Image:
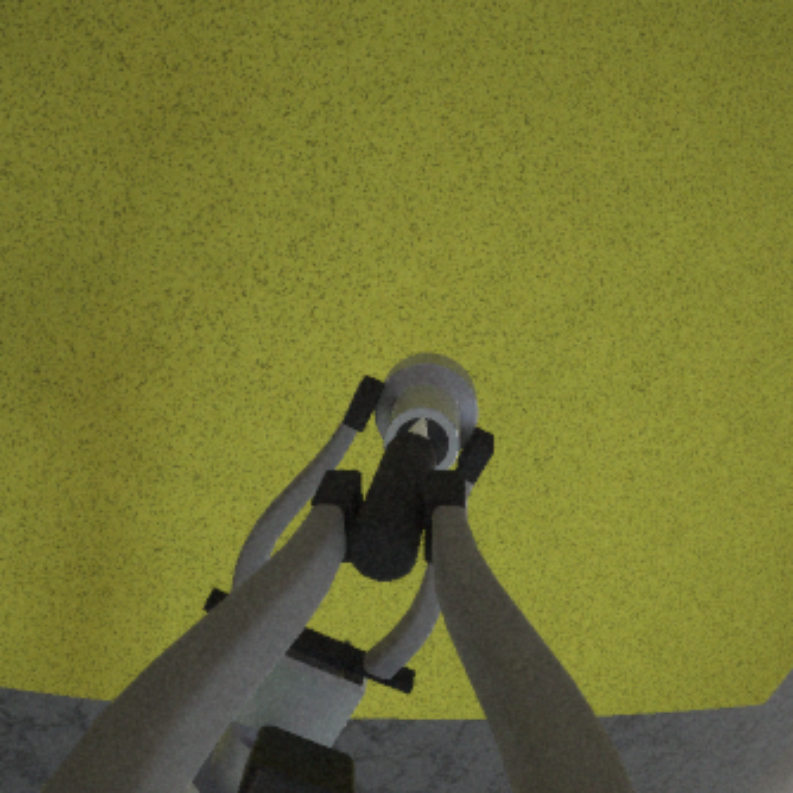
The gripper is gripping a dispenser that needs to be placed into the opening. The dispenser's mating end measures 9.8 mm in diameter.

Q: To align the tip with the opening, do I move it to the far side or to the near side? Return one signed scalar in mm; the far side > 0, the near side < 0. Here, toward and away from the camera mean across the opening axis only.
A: 10.8
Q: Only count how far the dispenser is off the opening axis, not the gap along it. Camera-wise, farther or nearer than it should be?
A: Nearer
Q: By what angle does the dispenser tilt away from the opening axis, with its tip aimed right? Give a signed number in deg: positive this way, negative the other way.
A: 3
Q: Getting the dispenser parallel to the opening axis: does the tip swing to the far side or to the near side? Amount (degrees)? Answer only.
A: Far side, 2°
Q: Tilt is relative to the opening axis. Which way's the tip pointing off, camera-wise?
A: Toward the camera.
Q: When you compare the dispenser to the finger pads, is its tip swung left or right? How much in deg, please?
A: Right, 3°
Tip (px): (422, 420)
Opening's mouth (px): (421, 444)
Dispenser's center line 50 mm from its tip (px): (400, 491)
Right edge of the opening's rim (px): (448, 448)
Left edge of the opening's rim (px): (394, 440)
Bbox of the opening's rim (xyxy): [393, 417, 449, 470]
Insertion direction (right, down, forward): [-0.01, -0.42, 0.91]
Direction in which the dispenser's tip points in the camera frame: [0.04, -0.44, 0.90]
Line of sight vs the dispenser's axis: 19°
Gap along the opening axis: 10.5 mm
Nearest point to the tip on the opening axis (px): (419, 455)
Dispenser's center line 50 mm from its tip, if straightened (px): (411, 487)
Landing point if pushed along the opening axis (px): (424, 410)
